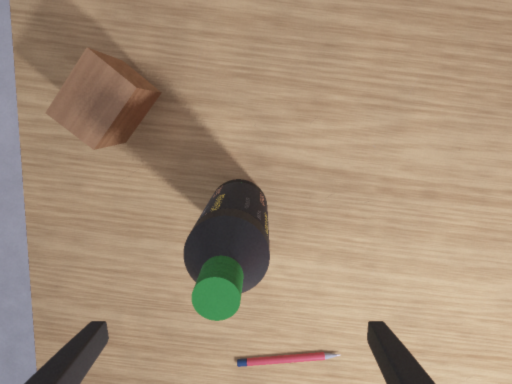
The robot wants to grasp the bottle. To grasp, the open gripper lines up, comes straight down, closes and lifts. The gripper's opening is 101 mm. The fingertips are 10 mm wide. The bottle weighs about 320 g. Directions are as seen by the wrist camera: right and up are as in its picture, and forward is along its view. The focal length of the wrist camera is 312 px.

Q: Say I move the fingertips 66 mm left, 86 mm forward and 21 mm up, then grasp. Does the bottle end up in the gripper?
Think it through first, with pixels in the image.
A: Open fingertips: (70, 241) and (220, 240)
Their height above the table: 142 mm
Way in: a finger hits the bottle at (221, 251).
Answer: No

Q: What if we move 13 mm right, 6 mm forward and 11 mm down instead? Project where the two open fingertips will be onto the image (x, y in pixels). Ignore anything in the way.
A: (145, 351) and (393, 351)

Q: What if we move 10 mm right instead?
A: (132, 330) and (392, 330)

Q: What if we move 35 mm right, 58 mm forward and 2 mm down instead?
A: (215, 288) and (391, 288)

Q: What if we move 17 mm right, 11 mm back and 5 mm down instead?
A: (141, 358) and (427, 359)
